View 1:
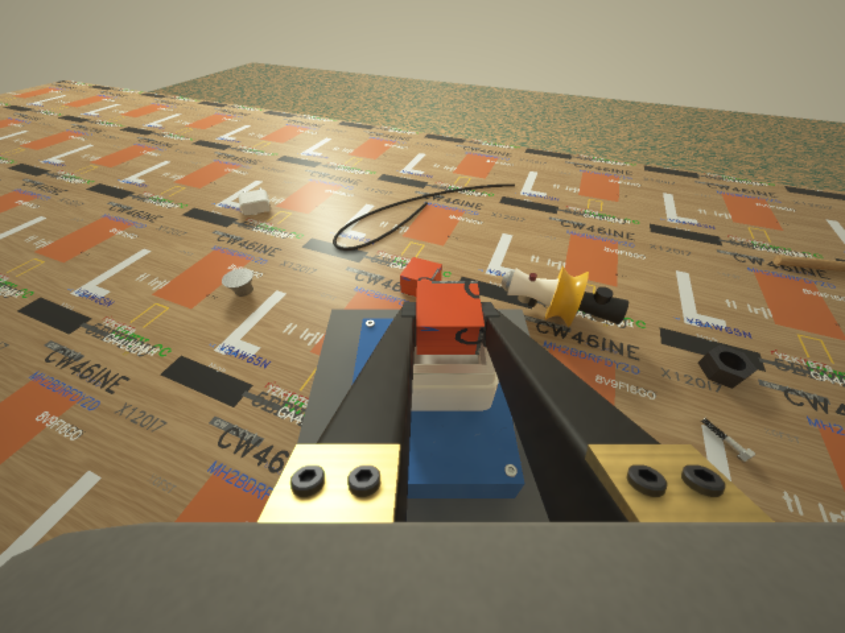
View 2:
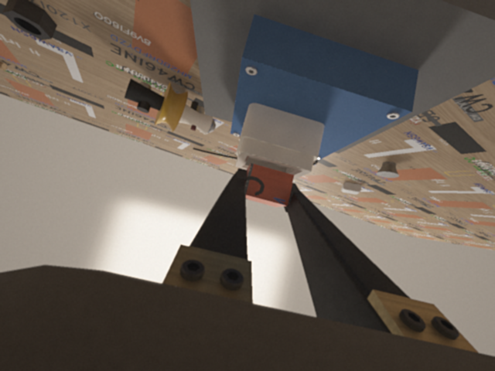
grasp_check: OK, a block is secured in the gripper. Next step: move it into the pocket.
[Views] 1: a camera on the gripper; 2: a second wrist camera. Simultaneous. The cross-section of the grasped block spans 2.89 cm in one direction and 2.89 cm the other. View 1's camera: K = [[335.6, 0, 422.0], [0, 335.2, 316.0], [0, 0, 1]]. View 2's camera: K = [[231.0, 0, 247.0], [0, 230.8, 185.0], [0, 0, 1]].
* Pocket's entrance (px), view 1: x=446, y=335
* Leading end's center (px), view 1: x=446, y=331
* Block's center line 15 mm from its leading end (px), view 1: x=448, y=310
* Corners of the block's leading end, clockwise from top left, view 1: x=417, y=310, x=472, y=310, x=478, y=355, x=416, y=355
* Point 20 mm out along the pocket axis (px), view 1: x=448, y=307
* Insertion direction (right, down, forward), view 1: [0.00, 0.68, 0.73]
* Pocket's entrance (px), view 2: x=268, y=168
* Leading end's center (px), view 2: x=267, y=172
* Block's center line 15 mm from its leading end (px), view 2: x=262, y=193
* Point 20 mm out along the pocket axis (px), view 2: x=262, y=196
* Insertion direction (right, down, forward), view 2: [0.24, -0.96, 0.14]
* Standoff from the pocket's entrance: 0.0029 m
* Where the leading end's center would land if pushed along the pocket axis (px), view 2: x=268, y=168
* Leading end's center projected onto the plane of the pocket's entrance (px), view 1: x=446, y=335

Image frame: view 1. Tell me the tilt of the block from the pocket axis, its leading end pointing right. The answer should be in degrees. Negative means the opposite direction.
0.0

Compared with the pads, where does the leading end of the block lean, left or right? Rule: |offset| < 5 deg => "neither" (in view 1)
neither

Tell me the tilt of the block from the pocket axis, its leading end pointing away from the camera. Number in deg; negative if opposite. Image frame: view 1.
0.0

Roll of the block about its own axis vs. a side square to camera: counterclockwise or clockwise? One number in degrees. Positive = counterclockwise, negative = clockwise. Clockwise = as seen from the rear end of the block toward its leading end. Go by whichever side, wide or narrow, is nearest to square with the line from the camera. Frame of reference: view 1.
6.2

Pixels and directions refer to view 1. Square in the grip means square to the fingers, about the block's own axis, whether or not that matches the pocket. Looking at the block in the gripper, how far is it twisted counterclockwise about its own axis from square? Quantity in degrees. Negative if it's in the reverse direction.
0.0

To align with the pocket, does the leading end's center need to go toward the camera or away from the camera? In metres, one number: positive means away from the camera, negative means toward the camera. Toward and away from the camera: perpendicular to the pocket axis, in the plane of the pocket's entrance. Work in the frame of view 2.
0.0000
